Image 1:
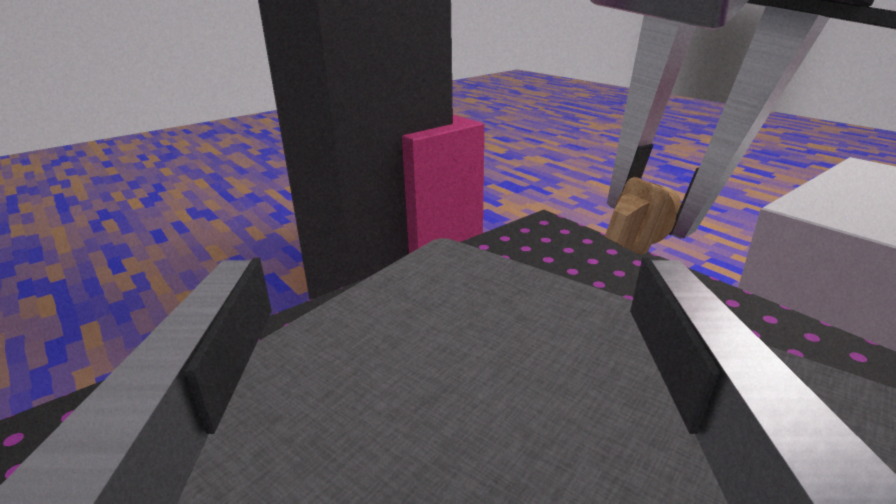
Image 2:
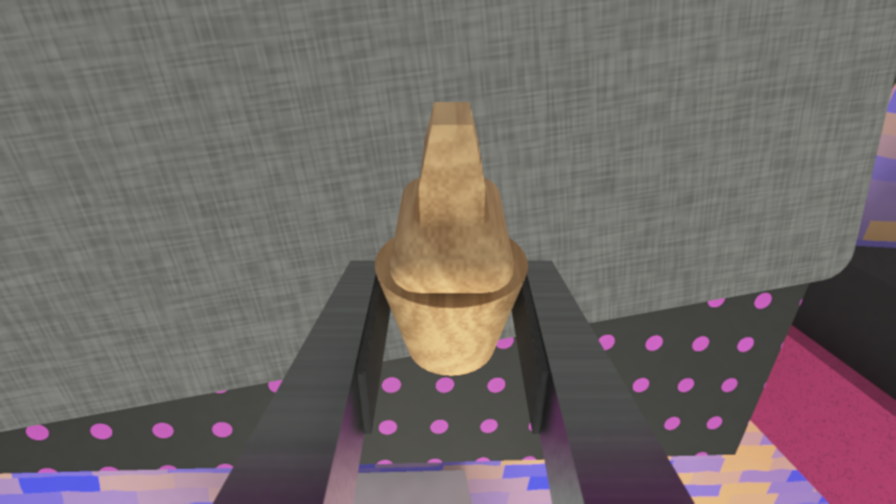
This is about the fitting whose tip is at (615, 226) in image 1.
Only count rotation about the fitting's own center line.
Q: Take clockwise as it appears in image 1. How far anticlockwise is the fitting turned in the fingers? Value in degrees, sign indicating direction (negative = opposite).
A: 0

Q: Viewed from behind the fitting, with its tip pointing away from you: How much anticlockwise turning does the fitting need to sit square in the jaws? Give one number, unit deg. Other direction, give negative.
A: 0

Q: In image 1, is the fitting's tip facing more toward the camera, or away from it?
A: Toward
